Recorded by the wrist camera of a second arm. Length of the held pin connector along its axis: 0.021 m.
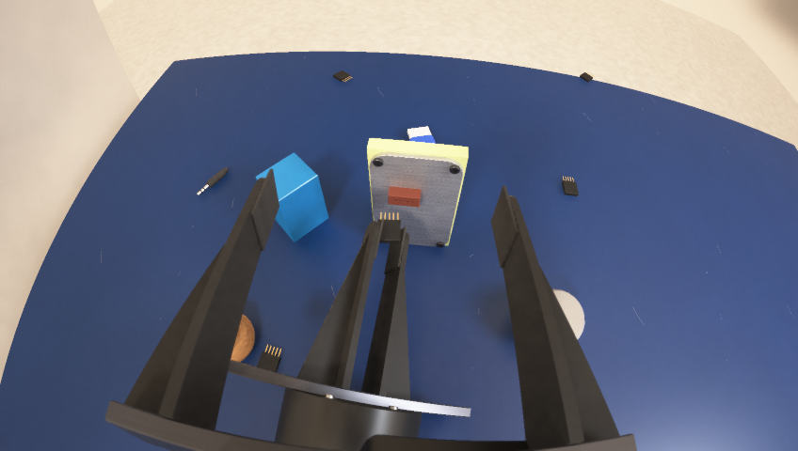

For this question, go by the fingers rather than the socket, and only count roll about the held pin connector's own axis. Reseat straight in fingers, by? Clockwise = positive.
+24.8°

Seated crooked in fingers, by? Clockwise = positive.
-24.8°

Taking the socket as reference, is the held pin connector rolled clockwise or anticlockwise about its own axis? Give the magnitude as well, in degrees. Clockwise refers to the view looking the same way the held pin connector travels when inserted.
Clockwise, 1.5°

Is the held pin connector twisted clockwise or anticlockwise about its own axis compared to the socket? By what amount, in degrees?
Clockwise, 1.5°

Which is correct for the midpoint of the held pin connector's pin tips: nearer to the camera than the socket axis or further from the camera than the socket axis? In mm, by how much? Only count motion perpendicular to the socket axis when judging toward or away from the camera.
Further, 3.8 mm

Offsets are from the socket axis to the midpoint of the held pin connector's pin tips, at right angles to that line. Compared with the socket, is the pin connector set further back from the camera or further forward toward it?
Further back

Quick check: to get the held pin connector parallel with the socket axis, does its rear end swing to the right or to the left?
Left

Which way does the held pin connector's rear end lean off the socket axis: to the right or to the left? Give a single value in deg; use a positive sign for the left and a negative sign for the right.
-5.4
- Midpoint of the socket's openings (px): [403, 201]
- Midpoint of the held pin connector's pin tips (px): [389, 213]
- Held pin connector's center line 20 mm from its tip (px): [388, 240]
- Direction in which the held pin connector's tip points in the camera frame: [0.02, -0.80, 0.60]
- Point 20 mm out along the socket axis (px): [400, 228]
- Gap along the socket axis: 7.4 mm
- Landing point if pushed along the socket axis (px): [391, 203]
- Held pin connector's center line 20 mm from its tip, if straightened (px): [385, 240]
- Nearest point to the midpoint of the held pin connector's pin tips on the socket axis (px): [402, 211]
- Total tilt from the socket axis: 6.6°
